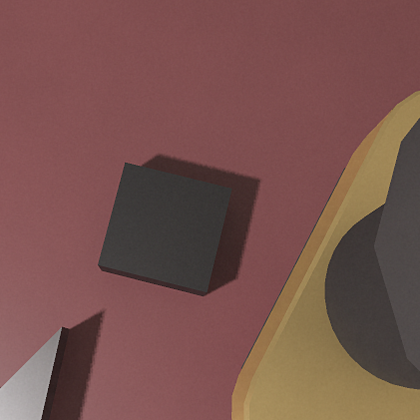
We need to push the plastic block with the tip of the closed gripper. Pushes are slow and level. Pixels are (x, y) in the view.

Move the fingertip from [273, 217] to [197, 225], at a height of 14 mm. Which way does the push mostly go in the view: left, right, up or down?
left

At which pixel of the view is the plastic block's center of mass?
[165, 230]

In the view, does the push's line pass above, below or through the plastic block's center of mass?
Through it

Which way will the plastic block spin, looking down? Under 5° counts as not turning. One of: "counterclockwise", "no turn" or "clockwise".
no turn
